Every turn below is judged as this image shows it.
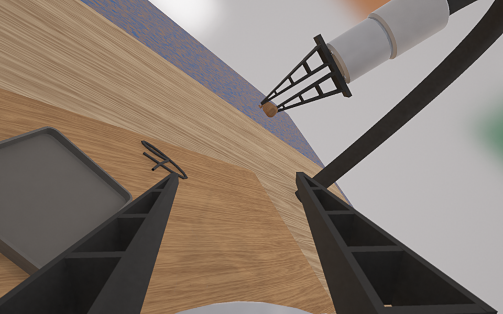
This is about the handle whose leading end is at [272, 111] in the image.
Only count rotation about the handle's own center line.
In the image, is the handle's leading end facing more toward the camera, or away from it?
toward

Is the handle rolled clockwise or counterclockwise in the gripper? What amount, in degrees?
17° counterclockwise
